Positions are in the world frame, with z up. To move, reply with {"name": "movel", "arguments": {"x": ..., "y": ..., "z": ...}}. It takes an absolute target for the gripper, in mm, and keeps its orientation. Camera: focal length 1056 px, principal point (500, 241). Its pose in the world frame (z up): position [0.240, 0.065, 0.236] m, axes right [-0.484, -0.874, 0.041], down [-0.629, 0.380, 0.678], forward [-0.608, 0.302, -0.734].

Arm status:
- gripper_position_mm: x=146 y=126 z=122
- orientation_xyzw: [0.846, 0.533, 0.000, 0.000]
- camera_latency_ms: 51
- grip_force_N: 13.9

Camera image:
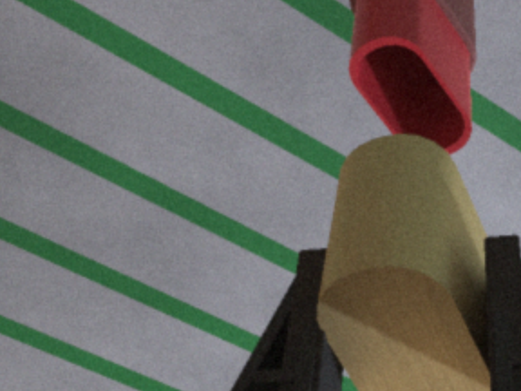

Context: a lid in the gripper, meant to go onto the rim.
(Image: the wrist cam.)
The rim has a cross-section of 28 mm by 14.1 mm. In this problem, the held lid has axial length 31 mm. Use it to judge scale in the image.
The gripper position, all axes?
x=146 y=126 z=122
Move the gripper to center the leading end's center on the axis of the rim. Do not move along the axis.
{"name": "movel", "arguments": {"x": 149, "y": 126, "z": 122}}
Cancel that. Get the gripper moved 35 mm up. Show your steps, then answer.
Now at x=146 y=126 z=122
Move by x=0 y=0 z=35
x: 146 + 0 = 146
y: 126 + 0 = 126
z: 122 + 35 = 157
Answer: {"name": "movel", "arguments": {"x": 146, "y": 126, "z": 157}}
